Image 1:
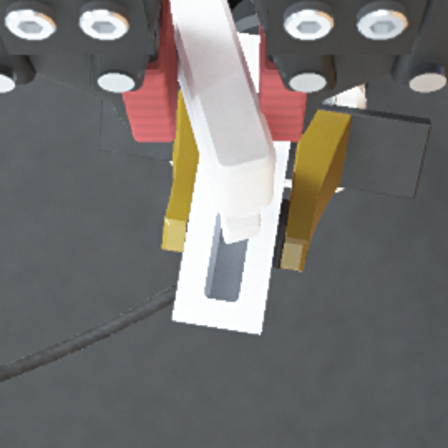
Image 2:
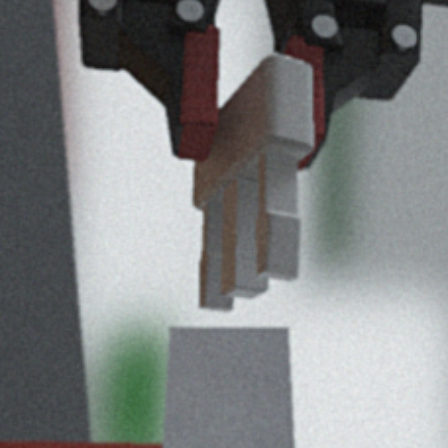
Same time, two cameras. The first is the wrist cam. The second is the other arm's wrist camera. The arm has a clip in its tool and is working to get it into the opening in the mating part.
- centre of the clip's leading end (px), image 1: (223, 173)
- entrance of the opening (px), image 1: (233, 223)
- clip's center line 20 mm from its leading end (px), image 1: (219, 121)
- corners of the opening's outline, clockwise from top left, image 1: (227, 145), (262, 150), (238, 303), (202, 297)
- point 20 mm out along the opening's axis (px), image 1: (228, 211)
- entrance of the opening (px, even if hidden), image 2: (229, 383)
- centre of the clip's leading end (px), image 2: (244, 294)
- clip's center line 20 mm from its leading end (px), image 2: (246, 185)
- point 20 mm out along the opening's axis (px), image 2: (229, 281)
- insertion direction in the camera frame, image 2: [0.00, 0.84, -0.54]
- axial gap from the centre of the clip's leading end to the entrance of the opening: 12.8 mm
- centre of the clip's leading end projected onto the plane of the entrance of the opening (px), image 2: (245, 364)
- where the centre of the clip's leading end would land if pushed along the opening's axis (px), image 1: (226, 184)

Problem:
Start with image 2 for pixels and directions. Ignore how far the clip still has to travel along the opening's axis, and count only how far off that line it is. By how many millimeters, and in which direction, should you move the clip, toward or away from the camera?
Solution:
7.3 mm away from the camera

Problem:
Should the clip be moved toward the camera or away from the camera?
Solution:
away from the camera

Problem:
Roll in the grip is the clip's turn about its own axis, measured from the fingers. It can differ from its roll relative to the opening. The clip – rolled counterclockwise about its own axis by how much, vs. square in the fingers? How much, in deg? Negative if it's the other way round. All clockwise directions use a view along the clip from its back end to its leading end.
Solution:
15.8

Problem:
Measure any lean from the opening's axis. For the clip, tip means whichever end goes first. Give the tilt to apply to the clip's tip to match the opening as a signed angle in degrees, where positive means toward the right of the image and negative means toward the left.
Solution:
+1.6°

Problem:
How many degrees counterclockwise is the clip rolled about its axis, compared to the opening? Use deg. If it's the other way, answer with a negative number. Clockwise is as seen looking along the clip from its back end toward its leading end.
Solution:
25.0

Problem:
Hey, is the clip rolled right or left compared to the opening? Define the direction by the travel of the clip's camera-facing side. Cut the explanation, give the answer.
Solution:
right

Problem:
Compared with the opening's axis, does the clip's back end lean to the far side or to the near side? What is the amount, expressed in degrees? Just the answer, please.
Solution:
15.3° to the near side
